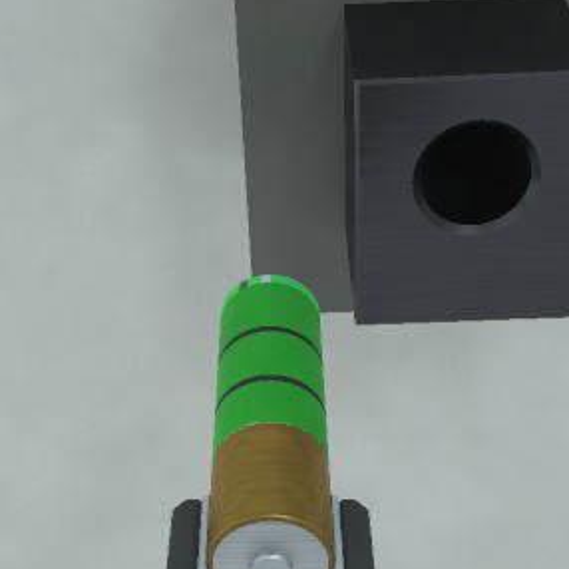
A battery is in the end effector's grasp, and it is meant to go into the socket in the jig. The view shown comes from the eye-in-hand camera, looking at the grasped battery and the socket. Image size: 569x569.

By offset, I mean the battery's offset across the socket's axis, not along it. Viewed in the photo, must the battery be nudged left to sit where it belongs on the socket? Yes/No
No

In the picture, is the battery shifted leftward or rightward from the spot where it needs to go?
It's shifted leftward.

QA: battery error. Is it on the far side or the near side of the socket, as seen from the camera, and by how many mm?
Far side, 12.9 mm
